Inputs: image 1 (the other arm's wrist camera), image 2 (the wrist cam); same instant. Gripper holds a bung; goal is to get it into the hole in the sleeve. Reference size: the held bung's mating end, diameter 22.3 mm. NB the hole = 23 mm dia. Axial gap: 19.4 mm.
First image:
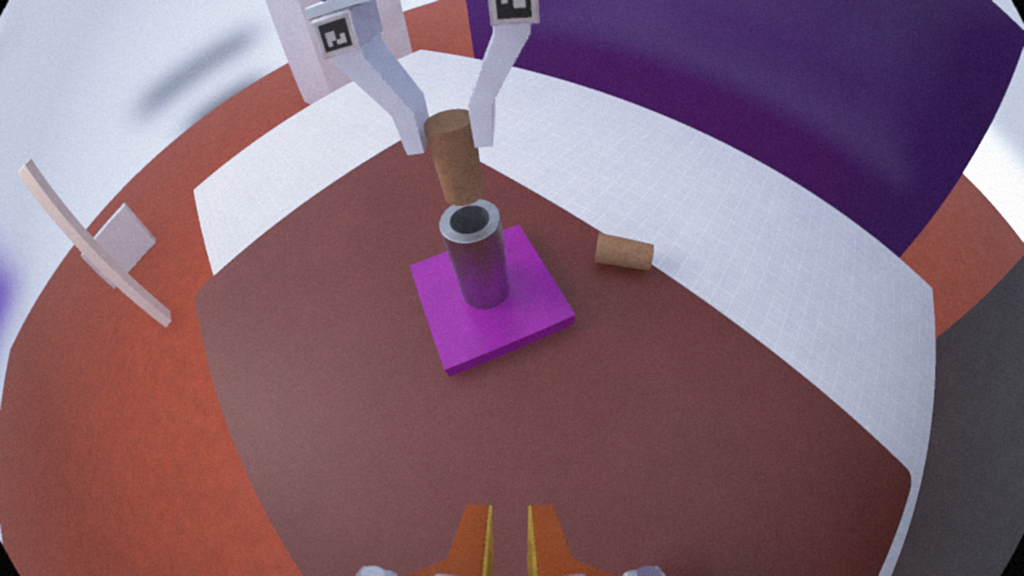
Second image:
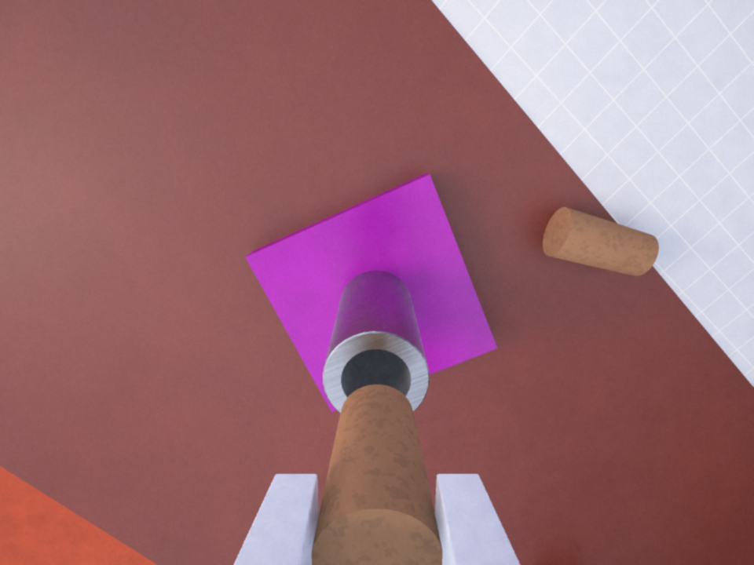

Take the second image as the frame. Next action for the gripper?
It's lined up and straight, so push it straight in.
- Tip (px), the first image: [464, 193]
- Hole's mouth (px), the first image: [469, 219]
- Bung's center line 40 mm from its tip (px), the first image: [450, 127]
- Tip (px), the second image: [377, 417]
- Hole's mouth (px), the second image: [376, 380]
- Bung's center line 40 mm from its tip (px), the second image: [377, 543]
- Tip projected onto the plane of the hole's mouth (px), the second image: [376, 380]
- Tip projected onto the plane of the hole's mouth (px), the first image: [469, 218]
